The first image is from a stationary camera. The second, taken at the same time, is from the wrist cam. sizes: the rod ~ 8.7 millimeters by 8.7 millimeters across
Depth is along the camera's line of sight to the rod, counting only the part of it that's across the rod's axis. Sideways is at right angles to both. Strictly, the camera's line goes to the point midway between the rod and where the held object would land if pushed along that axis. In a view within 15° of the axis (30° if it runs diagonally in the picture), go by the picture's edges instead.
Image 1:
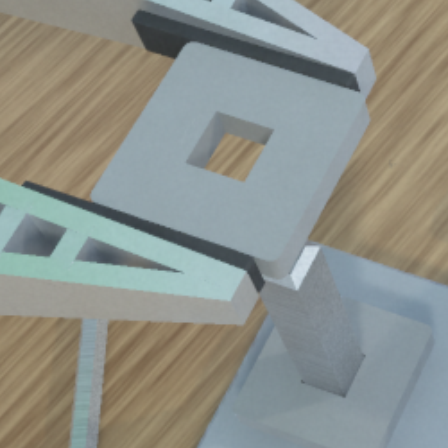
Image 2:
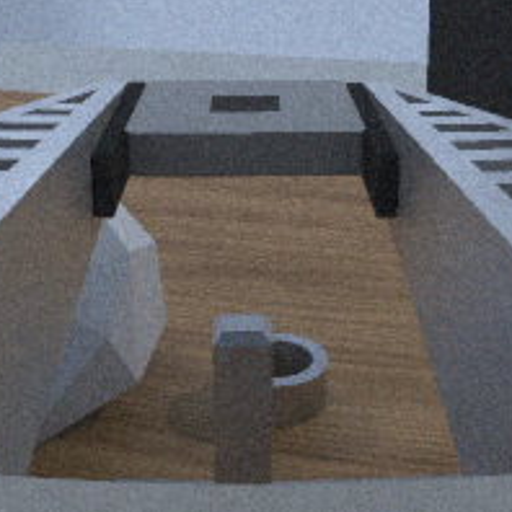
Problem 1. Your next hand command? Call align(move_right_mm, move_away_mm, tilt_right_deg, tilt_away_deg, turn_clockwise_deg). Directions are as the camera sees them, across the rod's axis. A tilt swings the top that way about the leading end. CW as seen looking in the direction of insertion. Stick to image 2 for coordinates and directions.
align(-0.4, 0.5, 0, 0, 0)
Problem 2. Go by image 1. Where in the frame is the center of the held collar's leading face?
(239, 167)
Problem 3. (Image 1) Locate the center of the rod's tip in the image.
(283, 255)
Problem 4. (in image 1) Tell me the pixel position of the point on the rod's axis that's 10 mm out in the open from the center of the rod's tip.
(269, 225)
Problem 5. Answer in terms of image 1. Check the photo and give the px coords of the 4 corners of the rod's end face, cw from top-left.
(275, 236), (305, 246), (290, 274), (260, 264)
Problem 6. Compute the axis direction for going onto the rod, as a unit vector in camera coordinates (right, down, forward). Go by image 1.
[0.03, 0.50, 0.87]
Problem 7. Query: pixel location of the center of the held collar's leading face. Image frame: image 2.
(245, 143)
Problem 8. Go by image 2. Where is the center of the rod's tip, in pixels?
(242, 322)
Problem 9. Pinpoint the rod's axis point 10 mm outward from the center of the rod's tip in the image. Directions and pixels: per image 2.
(242, 260)
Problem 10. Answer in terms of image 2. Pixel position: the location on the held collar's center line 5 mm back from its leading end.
(245, 108)
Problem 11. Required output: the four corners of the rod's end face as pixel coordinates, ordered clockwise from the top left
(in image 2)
(224, 313), (261, 313), (262, 330), (223, 330)
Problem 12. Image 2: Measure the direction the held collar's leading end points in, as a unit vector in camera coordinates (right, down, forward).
[0.00, 0.98, 0.21]
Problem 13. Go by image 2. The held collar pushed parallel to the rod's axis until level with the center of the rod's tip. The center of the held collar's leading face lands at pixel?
(245, 323)
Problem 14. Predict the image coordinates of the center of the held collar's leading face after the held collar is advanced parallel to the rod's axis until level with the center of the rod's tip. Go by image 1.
(279, 256)
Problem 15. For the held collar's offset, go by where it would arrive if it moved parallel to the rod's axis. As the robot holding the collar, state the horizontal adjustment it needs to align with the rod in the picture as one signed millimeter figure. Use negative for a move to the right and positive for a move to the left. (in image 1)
-0.6 mm
